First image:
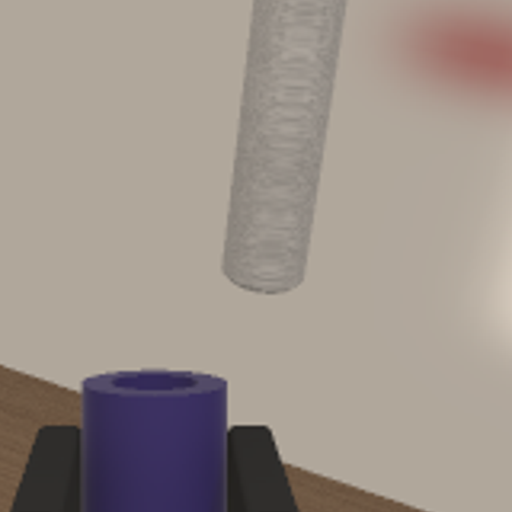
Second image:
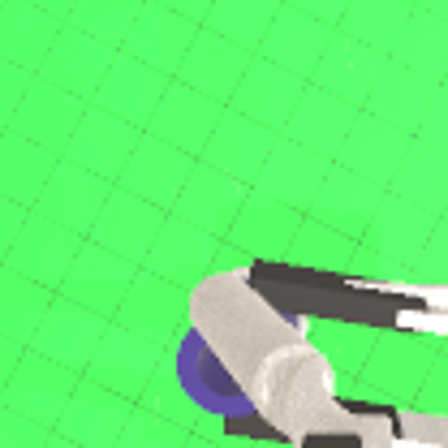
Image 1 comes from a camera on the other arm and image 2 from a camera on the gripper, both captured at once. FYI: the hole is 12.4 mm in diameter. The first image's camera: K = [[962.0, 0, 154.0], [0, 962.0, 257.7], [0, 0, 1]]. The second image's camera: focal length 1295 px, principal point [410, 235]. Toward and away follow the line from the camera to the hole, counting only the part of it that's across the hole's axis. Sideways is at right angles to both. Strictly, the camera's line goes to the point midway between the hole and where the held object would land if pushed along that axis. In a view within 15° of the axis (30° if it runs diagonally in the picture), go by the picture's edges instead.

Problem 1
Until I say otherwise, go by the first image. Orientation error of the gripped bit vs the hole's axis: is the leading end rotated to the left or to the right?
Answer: left
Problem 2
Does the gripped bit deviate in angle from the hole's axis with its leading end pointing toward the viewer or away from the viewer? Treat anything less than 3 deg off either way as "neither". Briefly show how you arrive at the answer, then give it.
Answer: If it were straight, the gripped bit would be seen about 86° from end-on
It's seen about 67° from end-on
Its back end leans 86 - 67 = 19° toward the viewer, so its leading end points away from the viewer
Answer: away
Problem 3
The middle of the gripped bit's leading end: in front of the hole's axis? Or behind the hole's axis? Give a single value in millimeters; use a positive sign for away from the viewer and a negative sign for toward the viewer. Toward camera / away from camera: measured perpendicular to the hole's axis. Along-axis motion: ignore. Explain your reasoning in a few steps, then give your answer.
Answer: The first image: leading end at [261, 279], hole at [154, 382]
The second image: leading end at [220, 305], hole at [229, 365]
Let g be the gap along the axis, d the offset away from the first image's camera, and s the offset to the right in the first image
s ≈ 15.0 mm
In the first image it looks 14.3 mm out along the axis: 0.98 g + 0.17 d - 0.01 s = 14.3
In the second image it looks -6.4 mm across the axis (right is positive): -0.97 d - 0.24 s = -6.4
Solving: g = 14.2 mm, d = 2.9 mm
Answer: +2.9
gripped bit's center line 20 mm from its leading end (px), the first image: [280, 142]
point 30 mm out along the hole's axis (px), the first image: [154, 166]
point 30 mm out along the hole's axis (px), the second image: [201, 417]
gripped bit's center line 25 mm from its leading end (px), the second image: [251, 338]
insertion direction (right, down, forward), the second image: [0.02, -0.19, 0.98]
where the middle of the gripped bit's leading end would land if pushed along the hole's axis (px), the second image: [232, 286]
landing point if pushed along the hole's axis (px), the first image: [261, 379]
